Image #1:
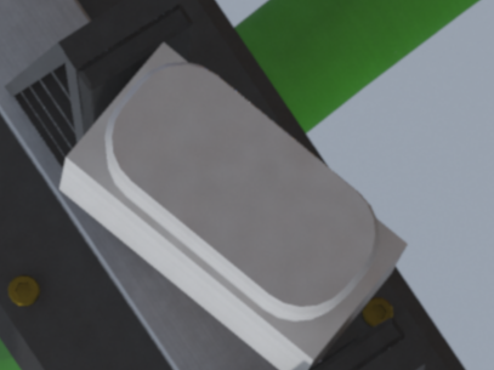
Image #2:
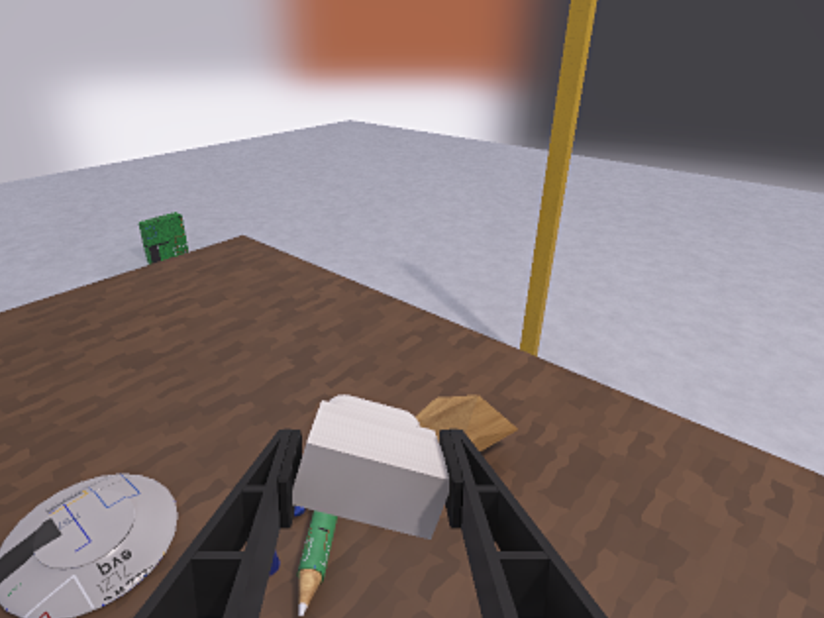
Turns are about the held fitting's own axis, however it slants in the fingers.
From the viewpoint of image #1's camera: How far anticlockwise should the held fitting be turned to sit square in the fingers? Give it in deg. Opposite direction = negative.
-17

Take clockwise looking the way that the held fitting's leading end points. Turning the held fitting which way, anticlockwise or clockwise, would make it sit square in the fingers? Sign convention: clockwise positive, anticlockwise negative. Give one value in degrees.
-17

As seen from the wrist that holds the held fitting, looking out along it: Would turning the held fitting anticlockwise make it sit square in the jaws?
Yes

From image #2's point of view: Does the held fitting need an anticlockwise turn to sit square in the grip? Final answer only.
Yes
